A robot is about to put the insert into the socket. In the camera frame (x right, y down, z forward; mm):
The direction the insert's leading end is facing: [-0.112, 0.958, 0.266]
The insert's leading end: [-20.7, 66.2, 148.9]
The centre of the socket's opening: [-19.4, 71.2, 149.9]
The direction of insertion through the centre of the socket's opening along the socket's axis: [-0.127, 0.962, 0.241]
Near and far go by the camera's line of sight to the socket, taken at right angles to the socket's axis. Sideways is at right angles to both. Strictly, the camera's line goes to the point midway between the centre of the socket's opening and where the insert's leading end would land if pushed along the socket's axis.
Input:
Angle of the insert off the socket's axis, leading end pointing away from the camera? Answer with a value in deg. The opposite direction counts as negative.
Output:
1.4
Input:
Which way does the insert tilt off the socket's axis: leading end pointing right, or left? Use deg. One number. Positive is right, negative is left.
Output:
1.0
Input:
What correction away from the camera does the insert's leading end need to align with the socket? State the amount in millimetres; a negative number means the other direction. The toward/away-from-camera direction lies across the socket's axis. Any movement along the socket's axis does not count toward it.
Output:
-0.3
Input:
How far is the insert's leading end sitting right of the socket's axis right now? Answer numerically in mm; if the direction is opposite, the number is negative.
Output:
-1.9
